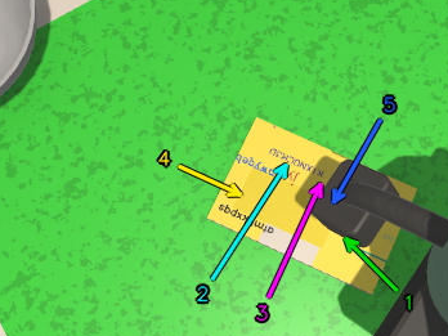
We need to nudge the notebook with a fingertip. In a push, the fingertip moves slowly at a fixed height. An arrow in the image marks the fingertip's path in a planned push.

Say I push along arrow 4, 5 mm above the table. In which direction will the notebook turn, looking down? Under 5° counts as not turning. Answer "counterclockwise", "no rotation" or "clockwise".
no rotation
